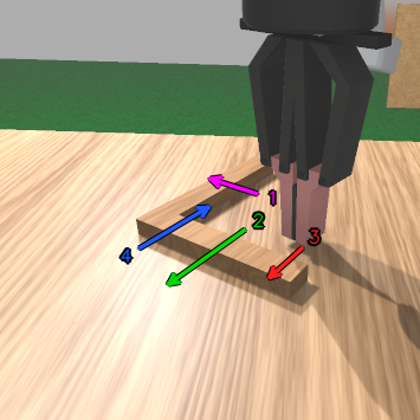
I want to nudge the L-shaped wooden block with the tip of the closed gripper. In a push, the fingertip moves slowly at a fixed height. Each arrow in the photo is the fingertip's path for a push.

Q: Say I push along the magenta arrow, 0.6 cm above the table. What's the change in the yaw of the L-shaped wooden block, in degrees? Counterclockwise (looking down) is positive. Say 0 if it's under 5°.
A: 20
